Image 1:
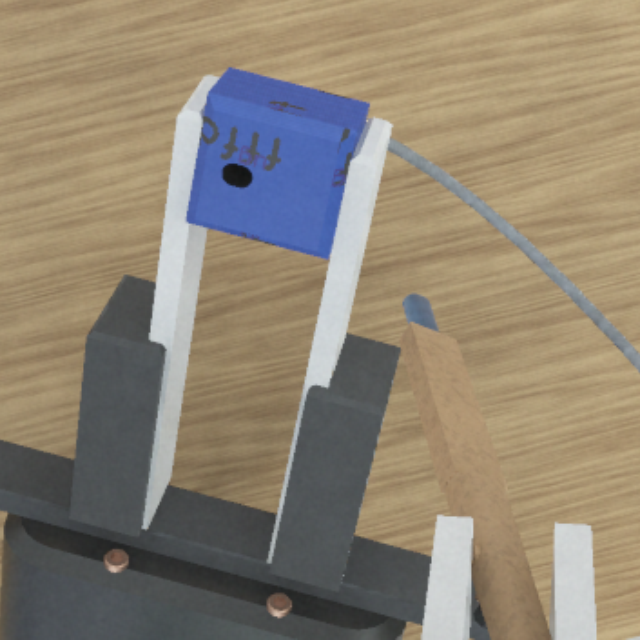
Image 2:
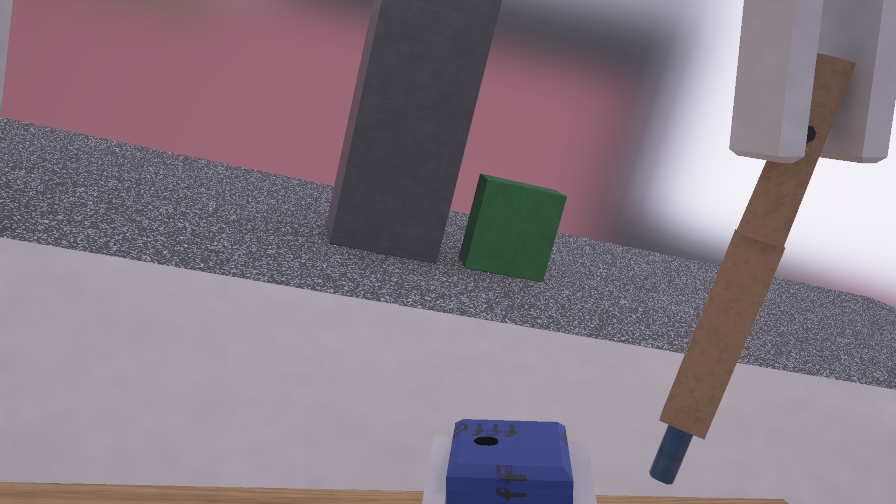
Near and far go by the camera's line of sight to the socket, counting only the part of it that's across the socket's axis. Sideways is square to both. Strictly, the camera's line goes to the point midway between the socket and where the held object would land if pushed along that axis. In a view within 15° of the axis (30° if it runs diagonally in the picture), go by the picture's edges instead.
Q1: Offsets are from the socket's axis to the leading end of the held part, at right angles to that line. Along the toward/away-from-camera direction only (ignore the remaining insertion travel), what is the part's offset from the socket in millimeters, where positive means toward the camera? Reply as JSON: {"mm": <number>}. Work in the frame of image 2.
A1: {"mm": 11.1}
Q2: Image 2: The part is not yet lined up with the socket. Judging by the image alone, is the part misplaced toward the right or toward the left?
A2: Toward the right
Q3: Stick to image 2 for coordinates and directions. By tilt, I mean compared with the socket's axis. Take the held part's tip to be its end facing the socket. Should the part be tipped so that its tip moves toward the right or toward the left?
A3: Its tip should move toward the right.
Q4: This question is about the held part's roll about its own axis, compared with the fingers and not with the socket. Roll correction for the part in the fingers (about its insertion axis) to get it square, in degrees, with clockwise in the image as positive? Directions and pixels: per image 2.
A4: -29°
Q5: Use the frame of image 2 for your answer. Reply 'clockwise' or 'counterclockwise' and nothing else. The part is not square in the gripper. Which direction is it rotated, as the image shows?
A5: clockwise
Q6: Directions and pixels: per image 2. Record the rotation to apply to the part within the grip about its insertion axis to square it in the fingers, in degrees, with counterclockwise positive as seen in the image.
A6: +29°
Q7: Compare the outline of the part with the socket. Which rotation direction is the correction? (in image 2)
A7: Counterclockwise
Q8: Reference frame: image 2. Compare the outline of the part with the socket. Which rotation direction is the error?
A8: Clockwise
